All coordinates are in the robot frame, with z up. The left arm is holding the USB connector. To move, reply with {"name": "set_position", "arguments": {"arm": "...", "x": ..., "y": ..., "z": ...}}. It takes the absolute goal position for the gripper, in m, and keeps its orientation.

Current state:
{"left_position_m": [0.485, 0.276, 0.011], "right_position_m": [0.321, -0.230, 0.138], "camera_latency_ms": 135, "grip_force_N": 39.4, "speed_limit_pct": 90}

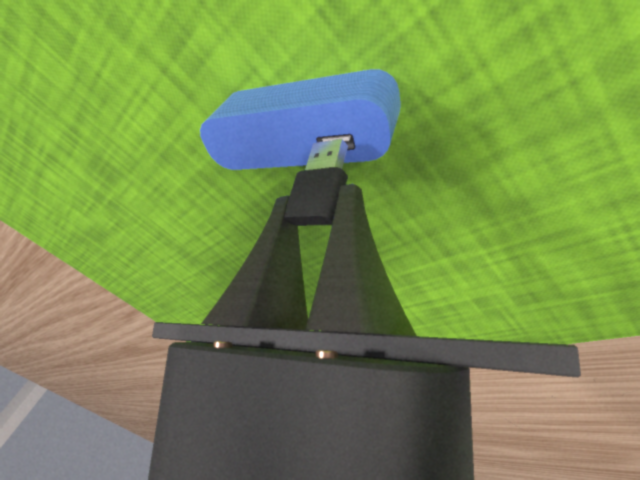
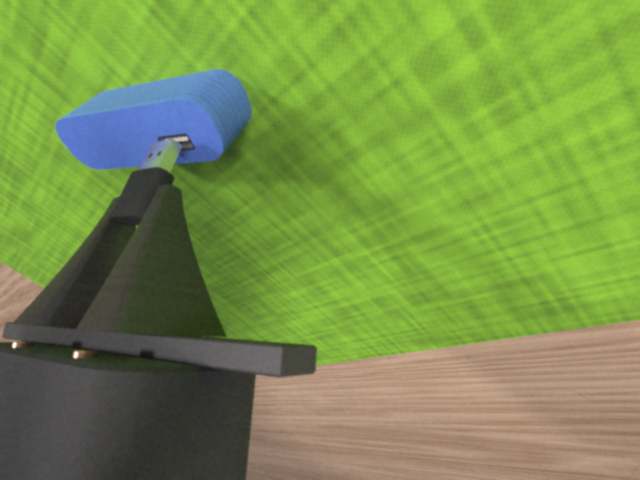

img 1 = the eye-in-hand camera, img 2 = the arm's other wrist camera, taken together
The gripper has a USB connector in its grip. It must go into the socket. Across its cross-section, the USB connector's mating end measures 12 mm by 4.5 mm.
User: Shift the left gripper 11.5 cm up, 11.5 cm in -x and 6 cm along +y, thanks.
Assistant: {"name": "set_position", "arguments": {"arm": "left", "x": 0.370, "y": 0.336, "z": 0.126}}

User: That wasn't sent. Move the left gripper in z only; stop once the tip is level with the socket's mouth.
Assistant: {"name": "set_position", "arguments": {"arm": "left", "x": 0.485, "y": 0.276, "z": 0.008}}
